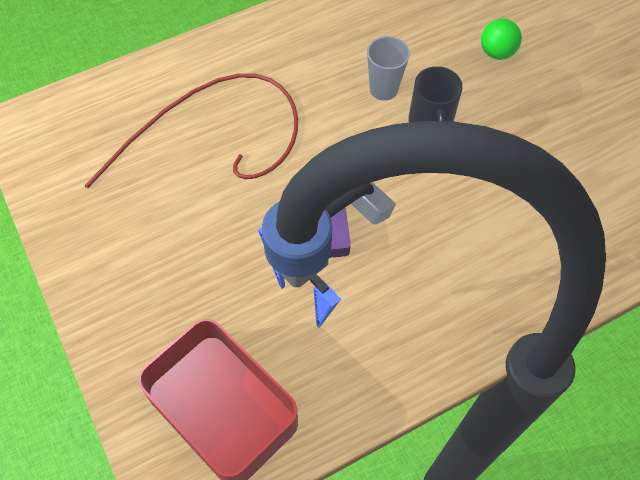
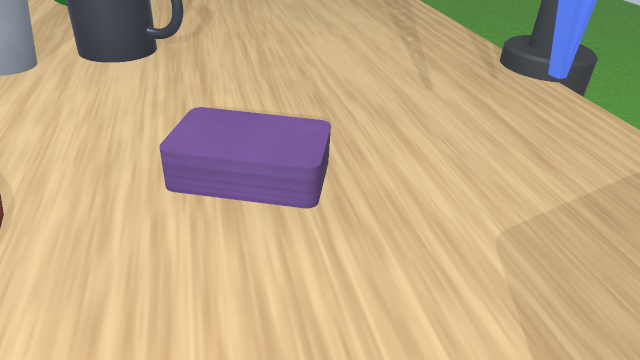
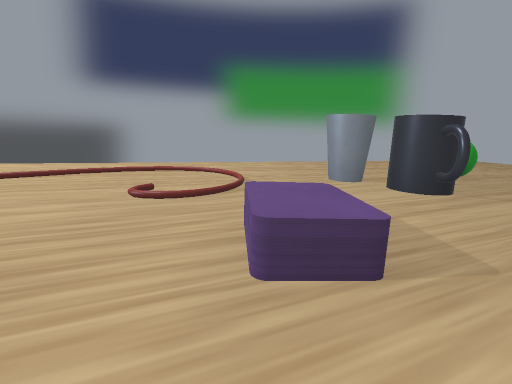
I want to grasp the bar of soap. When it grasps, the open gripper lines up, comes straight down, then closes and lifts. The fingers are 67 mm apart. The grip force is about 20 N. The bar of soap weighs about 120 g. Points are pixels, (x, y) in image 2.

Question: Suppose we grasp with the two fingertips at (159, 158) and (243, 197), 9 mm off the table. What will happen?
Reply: It slips out as the fingers close.
